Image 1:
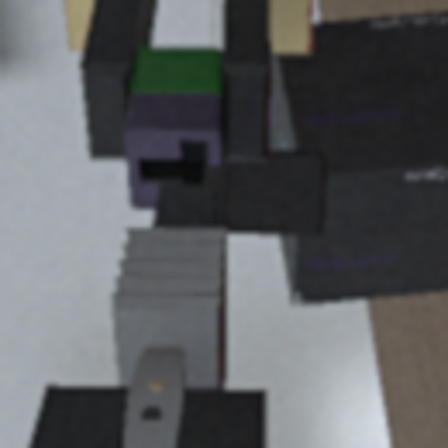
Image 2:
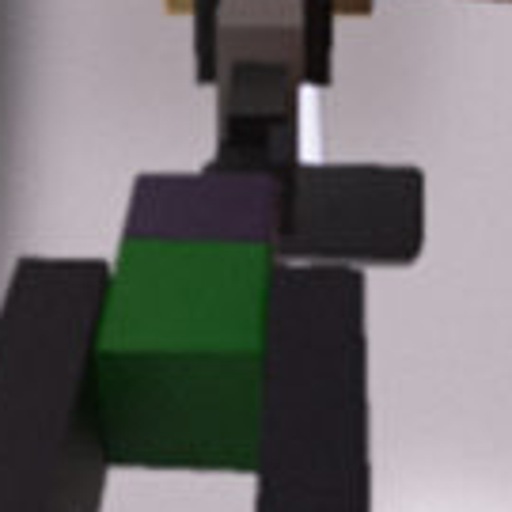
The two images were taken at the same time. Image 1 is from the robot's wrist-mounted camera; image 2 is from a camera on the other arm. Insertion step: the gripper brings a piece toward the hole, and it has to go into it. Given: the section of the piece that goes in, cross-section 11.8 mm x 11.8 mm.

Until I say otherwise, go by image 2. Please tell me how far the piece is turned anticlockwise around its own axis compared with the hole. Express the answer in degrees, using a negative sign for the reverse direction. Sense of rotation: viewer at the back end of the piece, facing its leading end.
0
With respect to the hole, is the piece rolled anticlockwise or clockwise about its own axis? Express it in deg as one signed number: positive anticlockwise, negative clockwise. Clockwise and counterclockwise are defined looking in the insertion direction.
0
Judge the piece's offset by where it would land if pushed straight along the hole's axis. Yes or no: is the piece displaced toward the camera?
No
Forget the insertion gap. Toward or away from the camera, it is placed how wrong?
Too far away from the camera
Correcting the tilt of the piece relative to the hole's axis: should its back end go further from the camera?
No
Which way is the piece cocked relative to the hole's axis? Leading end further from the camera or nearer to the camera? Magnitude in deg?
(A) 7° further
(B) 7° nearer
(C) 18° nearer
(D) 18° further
B
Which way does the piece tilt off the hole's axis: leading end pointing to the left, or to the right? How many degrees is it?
Right, 1°
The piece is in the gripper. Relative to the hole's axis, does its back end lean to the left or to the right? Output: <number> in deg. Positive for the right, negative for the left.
-1
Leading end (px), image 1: [194, 194]
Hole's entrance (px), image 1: [173, 171]
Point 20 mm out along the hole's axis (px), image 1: [168, 233]
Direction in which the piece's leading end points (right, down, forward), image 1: [0.03, -0.59, 0.81]
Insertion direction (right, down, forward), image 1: [0.00, -0.69, 0.73]
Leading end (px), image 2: [253, 199]
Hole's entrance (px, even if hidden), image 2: [207, 232]
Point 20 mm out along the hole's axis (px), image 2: [219, 149]
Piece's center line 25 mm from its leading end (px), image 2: [257, 129]
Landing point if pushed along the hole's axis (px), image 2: [245, 278]
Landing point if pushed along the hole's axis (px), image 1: [197, 139]
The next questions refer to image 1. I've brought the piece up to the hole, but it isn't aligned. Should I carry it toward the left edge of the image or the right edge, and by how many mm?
The left edge, 4.1 mm
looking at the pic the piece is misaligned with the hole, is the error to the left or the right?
to the right
